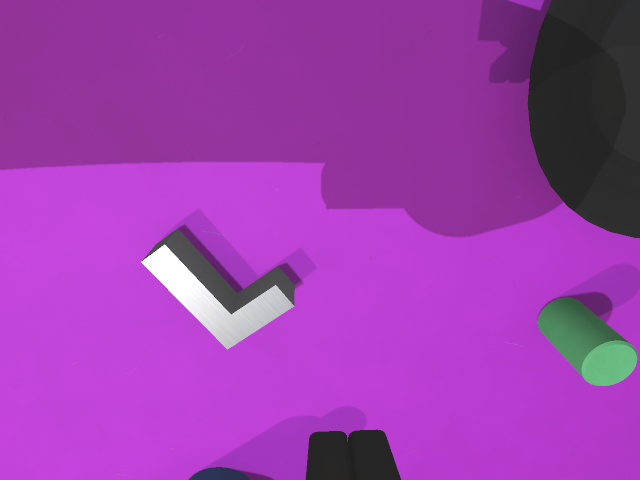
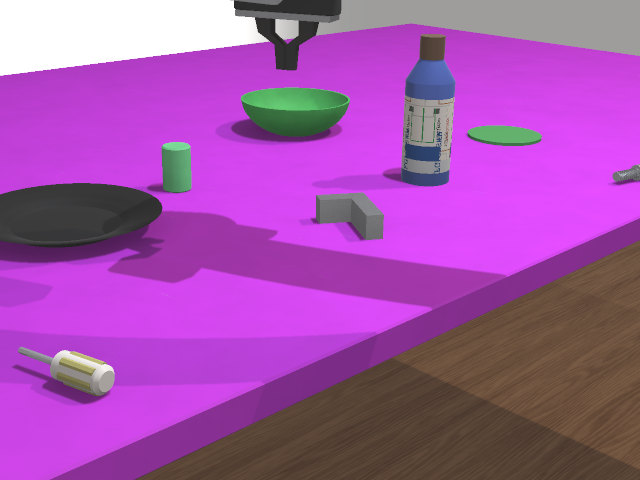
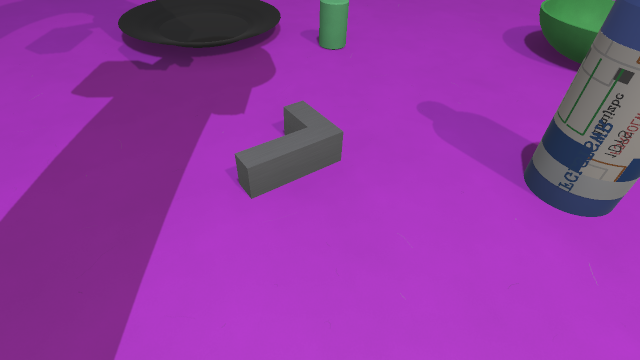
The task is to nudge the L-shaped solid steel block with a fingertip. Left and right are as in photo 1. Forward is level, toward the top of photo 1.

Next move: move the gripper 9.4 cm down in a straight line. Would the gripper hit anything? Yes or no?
No
